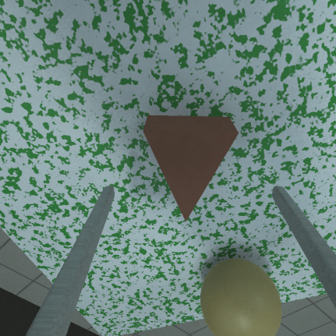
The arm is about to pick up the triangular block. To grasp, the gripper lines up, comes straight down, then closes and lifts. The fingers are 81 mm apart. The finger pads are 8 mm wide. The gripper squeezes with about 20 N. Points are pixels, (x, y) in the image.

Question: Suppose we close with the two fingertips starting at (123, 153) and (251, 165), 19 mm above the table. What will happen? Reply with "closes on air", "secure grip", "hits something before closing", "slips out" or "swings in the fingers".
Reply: secure grip
